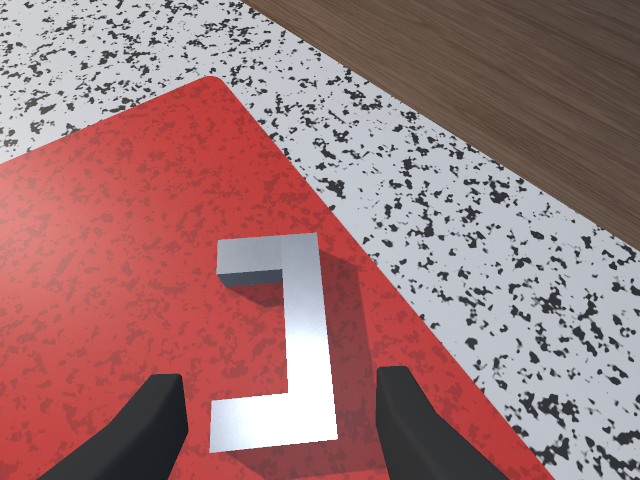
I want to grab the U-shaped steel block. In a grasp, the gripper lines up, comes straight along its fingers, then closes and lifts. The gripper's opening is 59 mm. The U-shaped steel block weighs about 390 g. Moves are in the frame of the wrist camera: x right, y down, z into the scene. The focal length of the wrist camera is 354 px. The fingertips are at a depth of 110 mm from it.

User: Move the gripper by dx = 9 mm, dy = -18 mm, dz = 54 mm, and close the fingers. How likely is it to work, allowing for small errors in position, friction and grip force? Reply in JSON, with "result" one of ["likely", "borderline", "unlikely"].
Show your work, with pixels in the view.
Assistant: Open fingertips: (250, 311) and (377, 307)
Their height above the table: 14 mm
Way in: clear.
The fingers overlap it by 14 mm from their tips.
Width at the pads: 17 mm
Once gripped, the pads press on it head-on.
Weight: about 390 g
Center of mass: (284, 330)
The pads can hold that.
Answer: {"result": "likely"}
